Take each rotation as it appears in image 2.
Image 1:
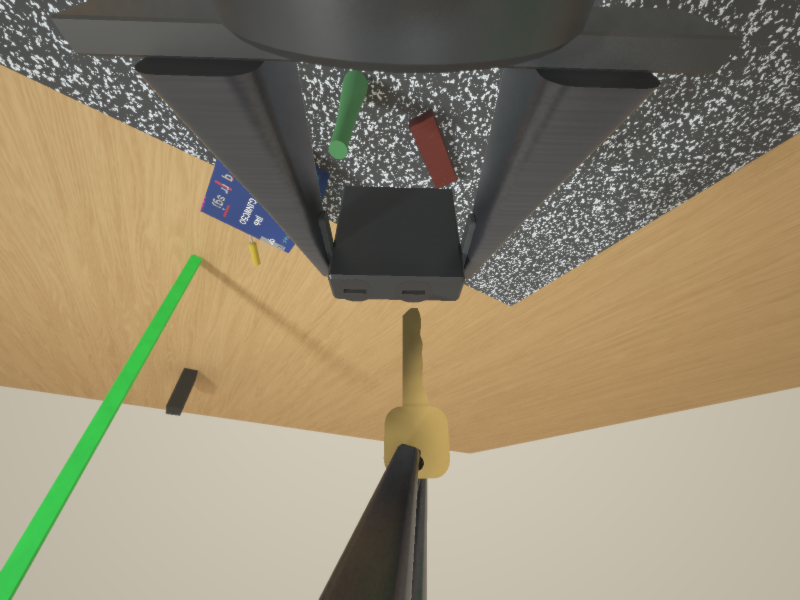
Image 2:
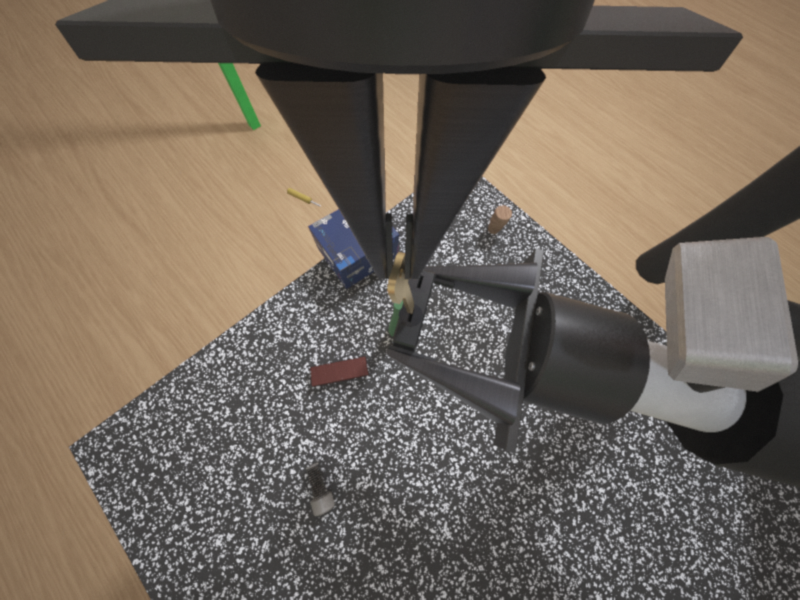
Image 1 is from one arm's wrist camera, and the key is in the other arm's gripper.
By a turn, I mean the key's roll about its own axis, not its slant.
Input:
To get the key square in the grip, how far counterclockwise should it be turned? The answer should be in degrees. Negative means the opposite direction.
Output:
15.4
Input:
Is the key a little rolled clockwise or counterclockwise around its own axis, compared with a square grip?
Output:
Clockwise
